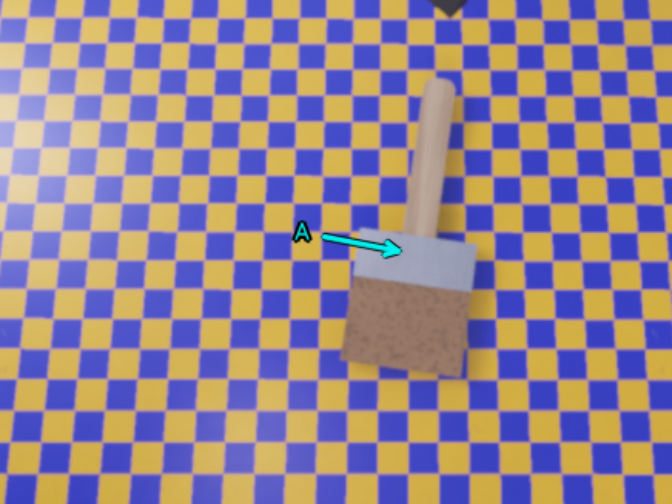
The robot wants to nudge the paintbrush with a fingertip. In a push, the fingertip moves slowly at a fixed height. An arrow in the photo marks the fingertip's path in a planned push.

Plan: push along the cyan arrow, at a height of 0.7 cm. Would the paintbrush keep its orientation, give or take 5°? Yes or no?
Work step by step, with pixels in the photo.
The push goes from (324, 236) to (398, 250).
In the photo, it goes mostly right.
The center of mass is at (416, 254).
The push's line passes through the center of mass.
Pushing right, through the center of mass, slides it with almost no turn.
Answer: Yes
